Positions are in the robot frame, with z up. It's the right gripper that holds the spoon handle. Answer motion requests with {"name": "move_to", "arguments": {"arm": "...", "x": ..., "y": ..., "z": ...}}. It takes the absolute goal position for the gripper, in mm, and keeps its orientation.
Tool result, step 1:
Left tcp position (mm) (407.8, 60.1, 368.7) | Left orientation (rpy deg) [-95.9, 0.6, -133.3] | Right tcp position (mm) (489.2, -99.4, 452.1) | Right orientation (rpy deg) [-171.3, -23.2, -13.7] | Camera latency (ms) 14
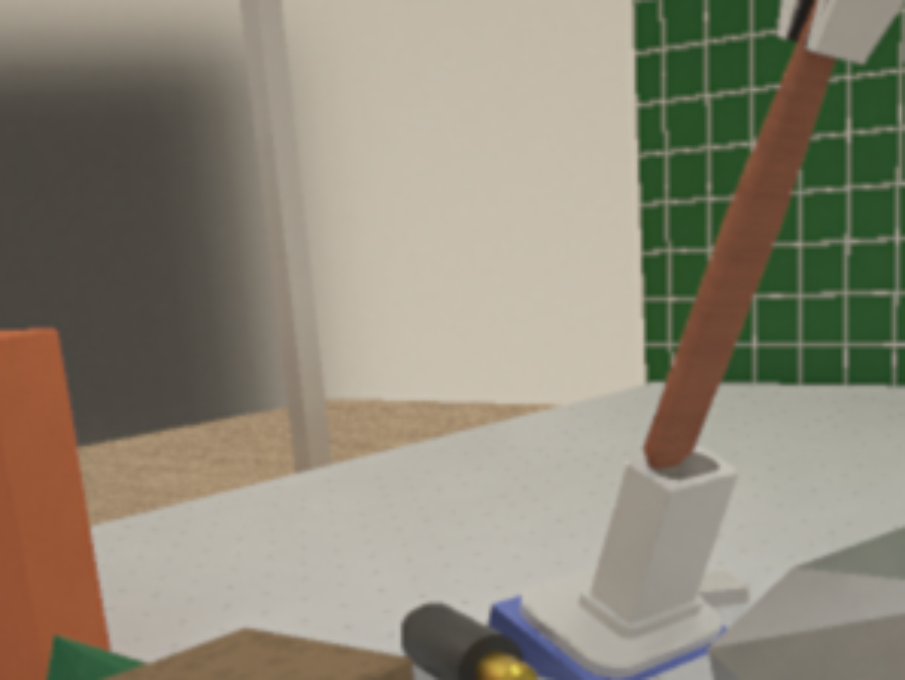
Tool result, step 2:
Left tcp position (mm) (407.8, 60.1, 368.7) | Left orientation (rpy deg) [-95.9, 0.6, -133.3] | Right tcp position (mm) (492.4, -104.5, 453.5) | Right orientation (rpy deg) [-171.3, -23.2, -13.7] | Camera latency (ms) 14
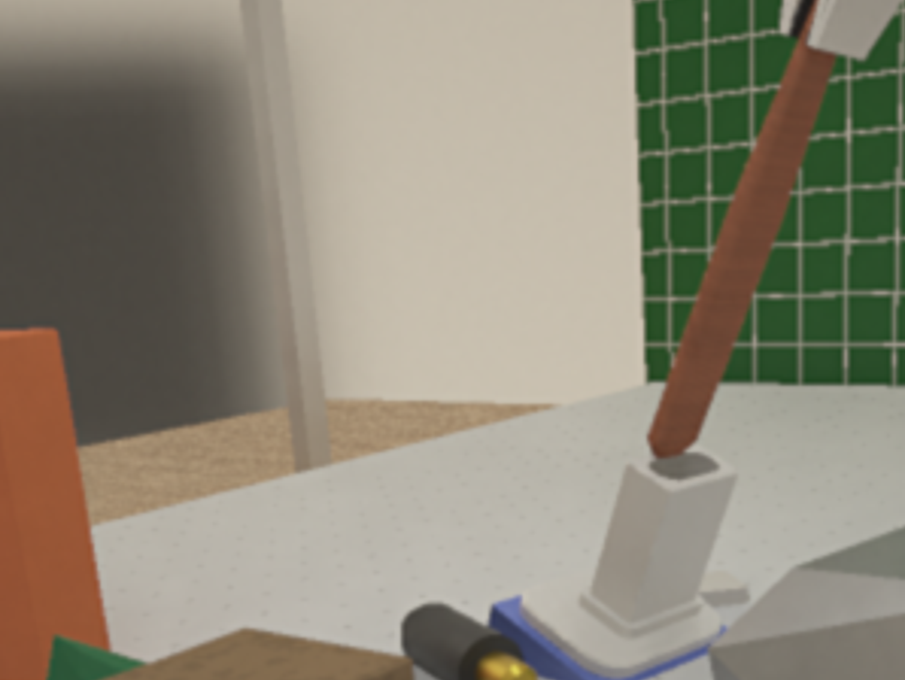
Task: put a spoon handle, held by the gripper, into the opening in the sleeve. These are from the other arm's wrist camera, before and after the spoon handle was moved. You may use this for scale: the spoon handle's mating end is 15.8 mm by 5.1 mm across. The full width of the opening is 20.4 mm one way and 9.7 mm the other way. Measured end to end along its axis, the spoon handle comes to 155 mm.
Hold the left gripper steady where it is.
{"name": "move_to", "arguments": {"arm": "left", "x": 407.8, "y": 60.1, "z": 368.7}}
